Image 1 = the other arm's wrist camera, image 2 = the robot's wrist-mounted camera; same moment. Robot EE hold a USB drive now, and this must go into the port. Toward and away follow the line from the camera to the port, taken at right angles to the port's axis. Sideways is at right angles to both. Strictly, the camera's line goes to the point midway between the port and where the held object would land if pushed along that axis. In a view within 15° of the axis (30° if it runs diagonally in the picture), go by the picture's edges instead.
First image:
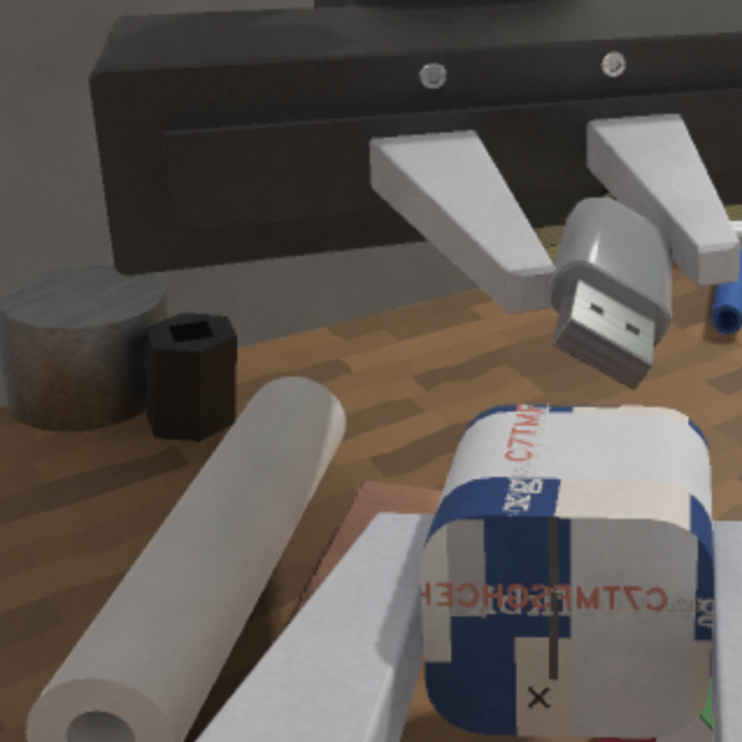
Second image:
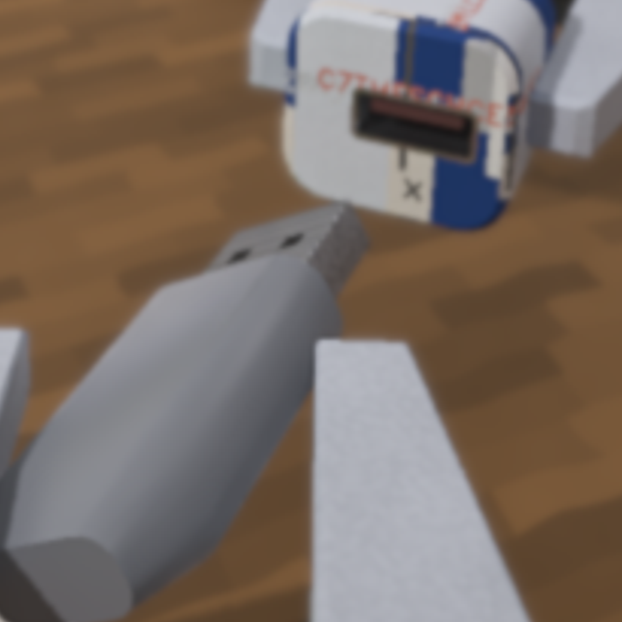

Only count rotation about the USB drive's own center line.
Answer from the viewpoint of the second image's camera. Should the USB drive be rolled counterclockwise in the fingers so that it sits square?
No

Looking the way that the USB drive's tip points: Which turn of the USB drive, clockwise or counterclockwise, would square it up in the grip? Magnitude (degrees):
Clockwise, 30°

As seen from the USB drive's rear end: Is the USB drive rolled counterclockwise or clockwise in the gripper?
Counterclockwise

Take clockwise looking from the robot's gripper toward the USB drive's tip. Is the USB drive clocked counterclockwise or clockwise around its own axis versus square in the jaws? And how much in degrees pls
Counterclockwise, 30°

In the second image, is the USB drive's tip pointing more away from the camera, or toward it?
Away
